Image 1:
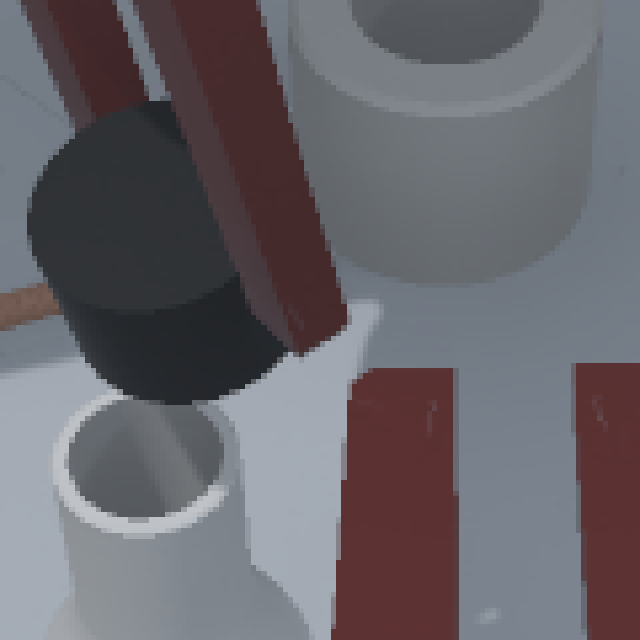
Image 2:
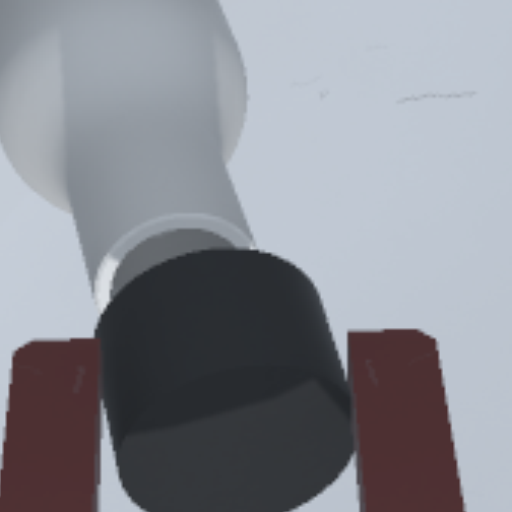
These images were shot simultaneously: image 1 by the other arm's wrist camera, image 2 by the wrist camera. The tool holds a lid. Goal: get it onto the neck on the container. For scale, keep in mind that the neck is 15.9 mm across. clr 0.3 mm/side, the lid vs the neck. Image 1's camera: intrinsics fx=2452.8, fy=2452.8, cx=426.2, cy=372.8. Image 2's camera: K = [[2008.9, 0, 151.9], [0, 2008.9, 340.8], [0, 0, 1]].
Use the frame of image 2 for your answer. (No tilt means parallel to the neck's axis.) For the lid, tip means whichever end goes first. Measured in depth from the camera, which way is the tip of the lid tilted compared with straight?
Toward the camera
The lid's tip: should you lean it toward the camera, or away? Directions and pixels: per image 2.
away
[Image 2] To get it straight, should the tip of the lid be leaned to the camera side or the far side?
Lean it 11° to the far side.
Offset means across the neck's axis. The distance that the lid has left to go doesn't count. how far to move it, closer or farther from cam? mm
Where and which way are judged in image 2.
farther, 6.1 mm
